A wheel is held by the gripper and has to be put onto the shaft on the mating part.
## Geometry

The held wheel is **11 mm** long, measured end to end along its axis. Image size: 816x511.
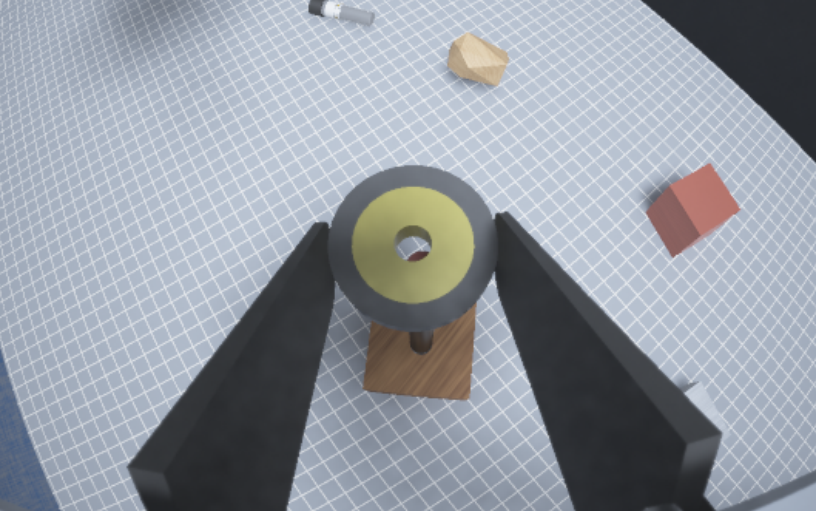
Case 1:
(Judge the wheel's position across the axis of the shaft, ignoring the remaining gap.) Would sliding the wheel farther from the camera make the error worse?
Yes
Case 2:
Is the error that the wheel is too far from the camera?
Yes
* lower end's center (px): (413, 253)
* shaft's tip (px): (422, 265)
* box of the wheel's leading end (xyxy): [334, 180, 492, 332]
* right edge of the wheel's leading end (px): (492, 251)
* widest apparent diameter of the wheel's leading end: 158 px
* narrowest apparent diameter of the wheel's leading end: 151 px
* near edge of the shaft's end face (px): (422, 280)
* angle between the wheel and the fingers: 34 degrees
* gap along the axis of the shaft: 1.6 mm
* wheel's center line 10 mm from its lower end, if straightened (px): (413, 241)
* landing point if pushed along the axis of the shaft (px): (413, 255)
